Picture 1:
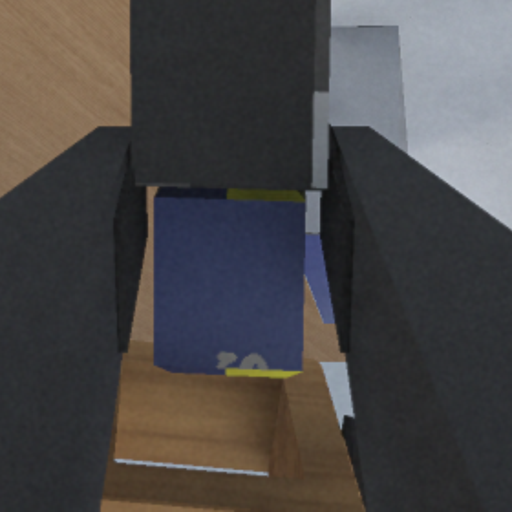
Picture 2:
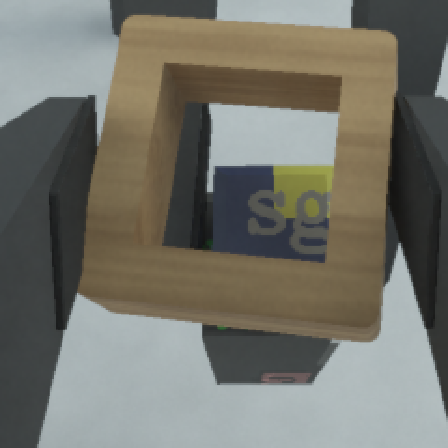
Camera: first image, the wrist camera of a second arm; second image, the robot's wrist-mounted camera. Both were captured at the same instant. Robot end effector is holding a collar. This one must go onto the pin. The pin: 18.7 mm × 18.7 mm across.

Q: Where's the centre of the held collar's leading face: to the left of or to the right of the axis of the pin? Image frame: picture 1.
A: left

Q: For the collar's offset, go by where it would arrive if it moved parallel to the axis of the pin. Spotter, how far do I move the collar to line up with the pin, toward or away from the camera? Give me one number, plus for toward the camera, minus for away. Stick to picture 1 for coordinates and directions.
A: -3.0 mm

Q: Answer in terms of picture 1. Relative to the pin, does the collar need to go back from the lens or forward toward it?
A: Back from the lens, 3.0 mm.

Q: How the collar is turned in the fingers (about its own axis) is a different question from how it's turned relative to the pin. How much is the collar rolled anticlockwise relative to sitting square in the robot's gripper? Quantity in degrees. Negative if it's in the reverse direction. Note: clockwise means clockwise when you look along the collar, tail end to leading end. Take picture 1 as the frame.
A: -7.6

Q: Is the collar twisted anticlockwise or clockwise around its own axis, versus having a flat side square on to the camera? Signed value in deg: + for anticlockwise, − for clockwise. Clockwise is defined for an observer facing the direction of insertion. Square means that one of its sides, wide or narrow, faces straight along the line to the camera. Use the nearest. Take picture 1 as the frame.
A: -7.0

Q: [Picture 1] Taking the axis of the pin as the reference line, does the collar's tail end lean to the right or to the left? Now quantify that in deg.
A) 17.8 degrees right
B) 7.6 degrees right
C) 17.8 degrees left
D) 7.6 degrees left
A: D

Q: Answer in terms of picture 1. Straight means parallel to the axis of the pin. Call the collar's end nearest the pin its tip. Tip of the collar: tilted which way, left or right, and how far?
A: 7.6° to the right

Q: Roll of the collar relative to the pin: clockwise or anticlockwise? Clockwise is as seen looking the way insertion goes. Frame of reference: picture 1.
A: clockwise

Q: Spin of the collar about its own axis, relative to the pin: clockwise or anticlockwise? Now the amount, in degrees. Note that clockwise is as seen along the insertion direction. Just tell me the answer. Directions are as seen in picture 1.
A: clockwise, 7.6 degrees

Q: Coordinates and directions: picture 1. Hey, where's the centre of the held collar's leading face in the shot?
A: (206, 415)

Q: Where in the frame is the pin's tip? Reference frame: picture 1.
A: (232, 347)

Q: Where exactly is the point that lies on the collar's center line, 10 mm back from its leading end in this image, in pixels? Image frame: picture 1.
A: (196, 483)

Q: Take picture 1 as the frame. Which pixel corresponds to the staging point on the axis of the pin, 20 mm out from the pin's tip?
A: (231, 485)

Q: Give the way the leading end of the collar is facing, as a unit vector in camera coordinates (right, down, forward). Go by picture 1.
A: [0.14, -0.98, -0.14]

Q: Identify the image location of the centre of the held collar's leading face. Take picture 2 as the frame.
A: (255, 188)

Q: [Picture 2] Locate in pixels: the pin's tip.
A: (277, 225)

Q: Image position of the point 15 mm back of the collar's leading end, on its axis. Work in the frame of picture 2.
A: (240, 157)

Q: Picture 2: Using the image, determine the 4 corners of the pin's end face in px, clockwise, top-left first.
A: (226, 175), (325, 174), (330, 277), (225, 278)

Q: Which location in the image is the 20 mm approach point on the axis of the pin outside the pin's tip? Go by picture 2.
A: (281, 188)

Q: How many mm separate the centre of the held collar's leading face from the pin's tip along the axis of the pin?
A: 8.0 mm

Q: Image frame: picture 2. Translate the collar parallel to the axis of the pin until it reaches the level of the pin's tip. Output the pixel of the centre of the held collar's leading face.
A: (254, 202)

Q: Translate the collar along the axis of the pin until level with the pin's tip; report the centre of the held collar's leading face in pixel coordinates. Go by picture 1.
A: (207, 358)

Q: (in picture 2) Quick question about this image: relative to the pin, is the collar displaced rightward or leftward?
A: It's displaced leftward.

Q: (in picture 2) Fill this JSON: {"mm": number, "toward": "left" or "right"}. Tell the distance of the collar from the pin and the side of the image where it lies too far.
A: {"mm": 3.2, "toward": "left"}
